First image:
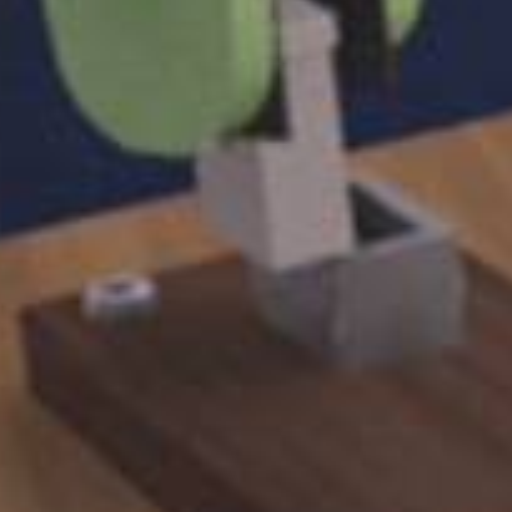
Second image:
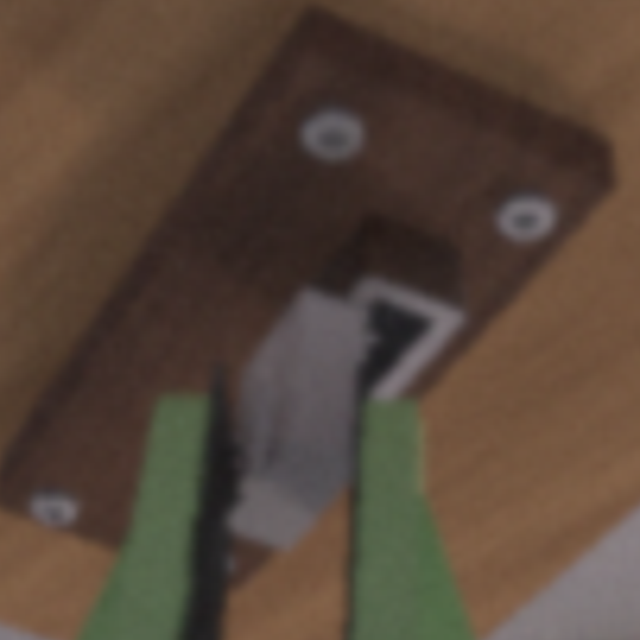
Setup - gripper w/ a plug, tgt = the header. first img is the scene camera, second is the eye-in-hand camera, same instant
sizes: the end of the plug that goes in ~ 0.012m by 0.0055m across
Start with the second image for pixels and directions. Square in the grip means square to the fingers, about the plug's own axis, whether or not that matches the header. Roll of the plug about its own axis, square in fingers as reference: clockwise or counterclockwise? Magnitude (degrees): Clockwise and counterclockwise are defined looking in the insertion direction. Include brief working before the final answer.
Across its leading end, its midline runs from (273, 329) to (333, 351)
Square in the fingers, that would run from (270, 339) to (337, 340)
So it's rolled about 29° clockwise
Answer: Clockwise, 29°
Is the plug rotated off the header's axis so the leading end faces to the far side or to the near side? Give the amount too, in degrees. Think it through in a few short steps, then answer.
If it were straight, the plug would be seen about 49° from end-on
It's seen about 49° from end-on
Its back end leans 49 - 49 = 0°
Answer: 0°
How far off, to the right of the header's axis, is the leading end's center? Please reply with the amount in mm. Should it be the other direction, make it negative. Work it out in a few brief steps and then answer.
Leading end at (303, 340), header at (370, 350)
Gap along the axis ≈ 0.2 mm
Pushed straight in, it lands at (303, 338)
Its miss has a component of 67.5 px left
Scale that way ≈ 12.17 px/mm
Offset = 67.5 / 12.17 = 5.5 mm
Answer: -5.5
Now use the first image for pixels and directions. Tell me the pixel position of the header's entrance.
(348, 216)
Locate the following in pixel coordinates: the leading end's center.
(278, 240)
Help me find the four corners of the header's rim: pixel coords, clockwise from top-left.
(272, 202), (354, 182), (425, 231), (341, 252)
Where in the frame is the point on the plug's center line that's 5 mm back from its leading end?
(269, 165)
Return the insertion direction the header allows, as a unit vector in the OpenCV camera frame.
[0.10, 0.97, 0.22]
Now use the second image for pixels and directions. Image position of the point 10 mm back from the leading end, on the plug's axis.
(295, 436)
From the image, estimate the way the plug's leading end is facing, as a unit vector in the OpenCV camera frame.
[0.00, -0.59, 0.81]
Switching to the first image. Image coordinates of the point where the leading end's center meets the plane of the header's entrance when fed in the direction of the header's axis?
(279, 242)
